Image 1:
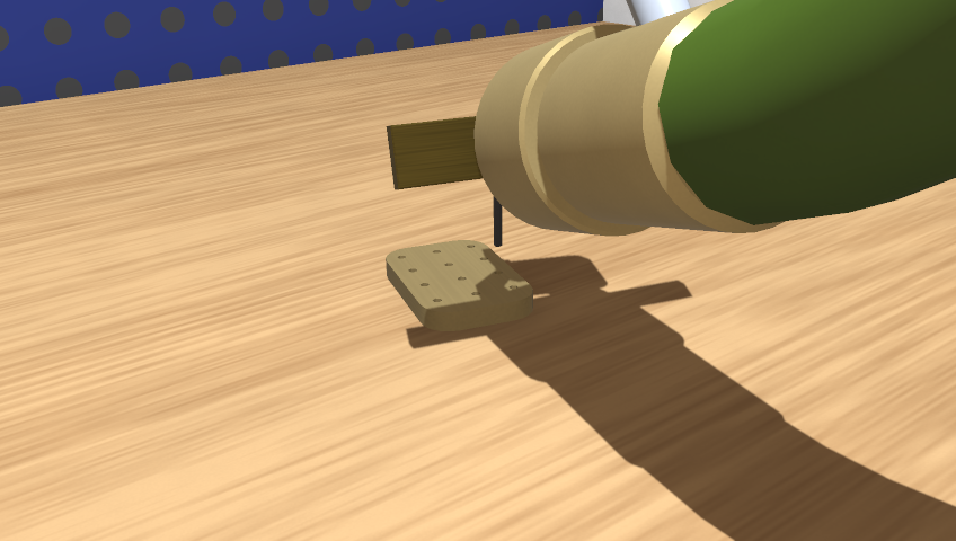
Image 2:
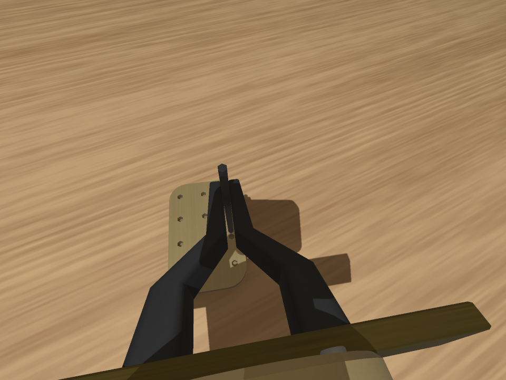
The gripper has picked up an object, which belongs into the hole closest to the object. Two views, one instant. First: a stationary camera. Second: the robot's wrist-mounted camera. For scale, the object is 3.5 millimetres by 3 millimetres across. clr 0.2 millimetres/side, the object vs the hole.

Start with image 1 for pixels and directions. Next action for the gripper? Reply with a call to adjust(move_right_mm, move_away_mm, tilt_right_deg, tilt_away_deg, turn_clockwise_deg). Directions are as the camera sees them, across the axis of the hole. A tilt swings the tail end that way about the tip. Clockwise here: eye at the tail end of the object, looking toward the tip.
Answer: adjust(-0.1, 0.0, 0, 0, 0)
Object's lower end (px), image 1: [498, 245]
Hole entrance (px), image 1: [498, 272]
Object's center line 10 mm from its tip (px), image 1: [497, 222]
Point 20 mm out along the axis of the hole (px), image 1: [497, 226]
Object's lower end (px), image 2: [230, 230]
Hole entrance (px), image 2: [231, 236]
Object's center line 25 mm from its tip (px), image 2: [228, 213]
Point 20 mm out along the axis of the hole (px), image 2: [230, 225]
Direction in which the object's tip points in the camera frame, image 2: [-0.03, 0.47, 0.88]
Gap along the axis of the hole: 12 mm
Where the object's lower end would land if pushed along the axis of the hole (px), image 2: [231, 236]
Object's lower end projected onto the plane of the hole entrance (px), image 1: [498, 272]
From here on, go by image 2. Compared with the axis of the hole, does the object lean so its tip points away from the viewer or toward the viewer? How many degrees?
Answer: 0 degrees
